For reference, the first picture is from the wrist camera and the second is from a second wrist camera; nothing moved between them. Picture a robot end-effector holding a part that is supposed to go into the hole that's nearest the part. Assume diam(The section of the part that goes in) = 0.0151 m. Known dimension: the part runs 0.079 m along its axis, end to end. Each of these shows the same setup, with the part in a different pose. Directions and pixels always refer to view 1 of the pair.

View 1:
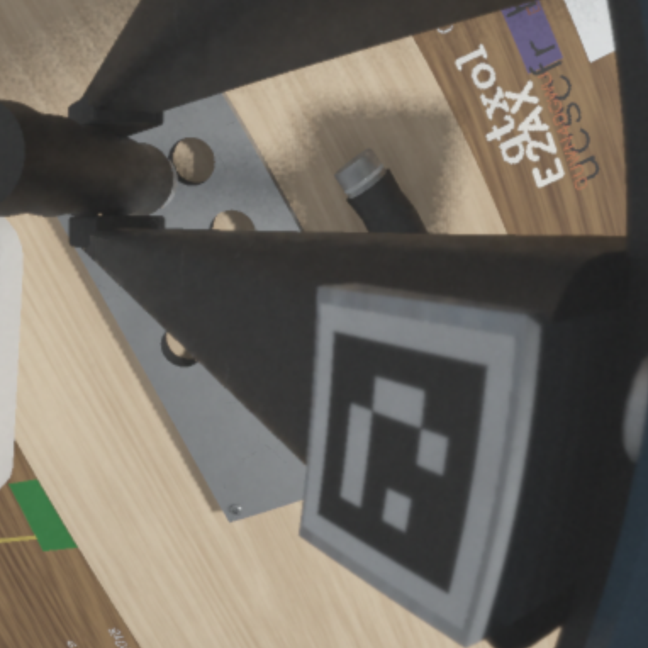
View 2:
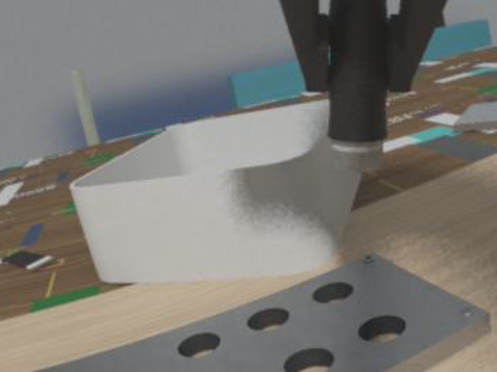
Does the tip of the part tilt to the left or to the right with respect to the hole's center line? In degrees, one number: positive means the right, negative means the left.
1

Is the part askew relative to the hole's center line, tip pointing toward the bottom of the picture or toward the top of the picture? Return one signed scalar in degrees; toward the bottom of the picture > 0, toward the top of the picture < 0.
11
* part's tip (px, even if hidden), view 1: (149, 181)
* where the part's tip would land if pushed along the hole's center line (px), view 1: (201, 154)

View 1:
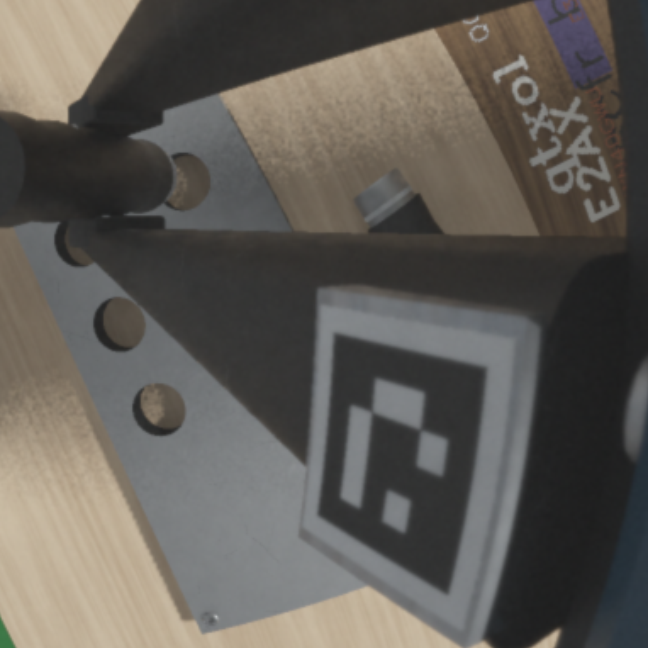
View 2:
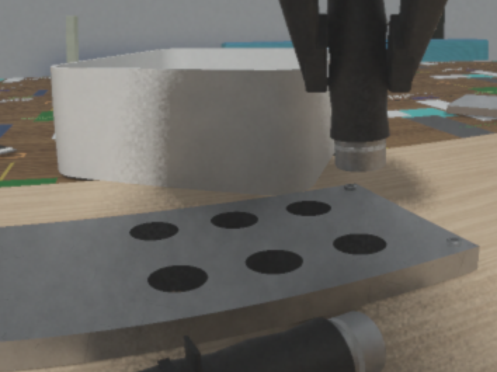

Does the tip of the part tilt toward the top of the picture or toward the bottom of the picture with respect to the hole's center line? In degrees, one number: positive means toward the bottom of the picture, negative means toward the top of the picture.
-2

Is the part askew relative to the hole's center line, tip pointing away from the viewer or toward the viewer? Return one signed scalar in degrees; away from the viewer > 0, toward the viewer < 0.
0
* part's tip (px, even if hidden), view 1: (148, 176)
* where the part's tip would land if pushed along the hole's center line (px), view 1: (175, 181)

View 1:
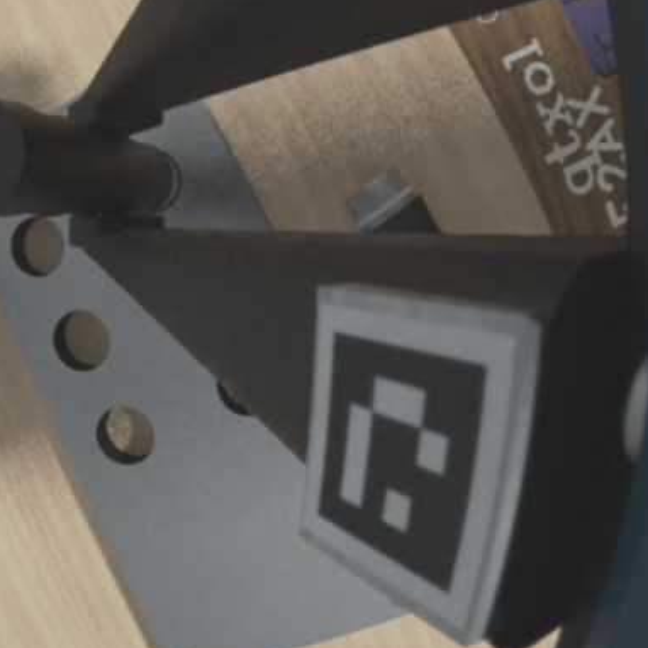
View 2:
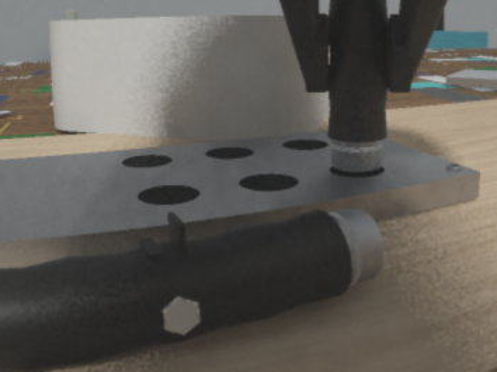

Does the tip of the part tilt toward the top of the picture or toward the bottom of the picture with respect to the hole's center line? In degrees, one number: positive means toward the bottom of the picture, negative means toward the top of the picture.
0

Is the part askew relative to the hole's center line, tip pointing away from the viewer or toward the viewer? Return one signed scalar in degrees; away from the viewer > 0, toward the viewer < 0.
0
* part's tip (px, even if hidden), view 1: (149, 181)
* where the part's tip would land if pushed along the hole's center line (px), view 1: (150, 181)
